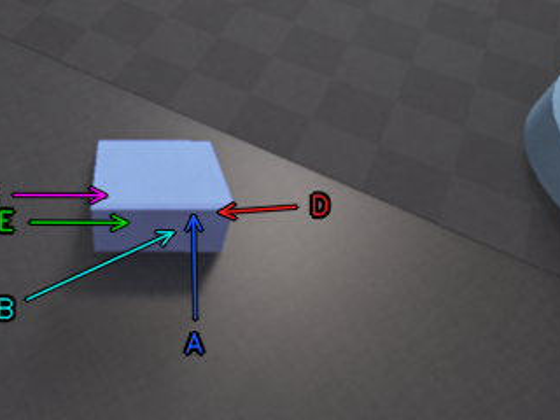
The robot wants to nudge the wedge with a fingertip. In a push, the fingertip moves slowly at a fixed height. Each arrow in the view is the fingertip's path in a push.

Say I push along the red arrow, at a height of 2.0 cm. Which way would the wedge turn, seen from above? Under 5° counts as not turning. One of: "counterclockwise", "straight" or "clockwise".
clockwise
